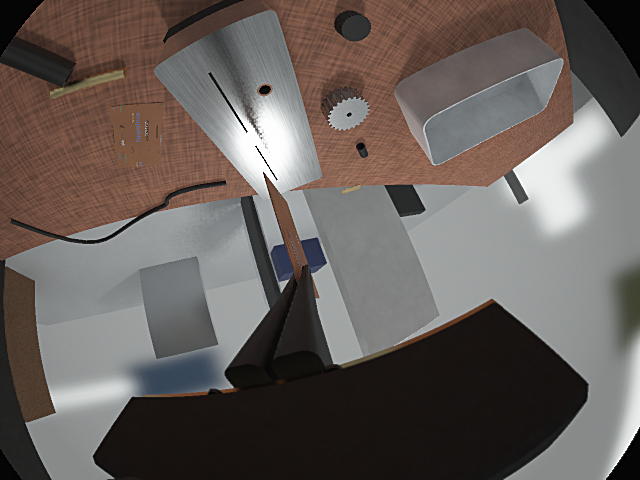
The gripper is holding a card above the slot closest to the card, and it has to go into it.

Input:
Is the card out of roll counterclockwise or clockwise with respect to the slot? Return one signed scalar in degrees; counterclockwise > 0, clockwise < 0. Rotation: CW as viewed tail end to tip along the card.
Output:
2
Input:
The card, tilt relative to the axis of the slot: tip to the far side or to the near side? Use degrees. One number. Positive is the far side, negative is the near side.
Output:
0
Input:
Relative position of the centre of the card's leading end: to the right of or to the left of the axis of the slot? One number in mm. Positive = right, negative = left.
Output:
0.9
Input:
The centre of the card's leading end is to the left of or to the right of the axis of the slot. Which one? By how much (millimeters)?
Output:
0.9 mm right
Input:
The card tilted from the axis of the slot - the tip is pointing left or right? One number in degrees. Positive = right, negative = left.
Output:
0
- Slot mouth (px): (267, 164)
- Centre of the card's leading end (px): (276, 189)
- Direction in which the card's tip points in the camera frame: [-0.32, -0.92, 0.24]
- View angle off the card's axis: 58°
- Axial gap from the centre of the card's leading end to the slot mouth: 26.9 mm
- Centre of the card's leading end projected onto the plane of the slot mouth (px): (268, 163)
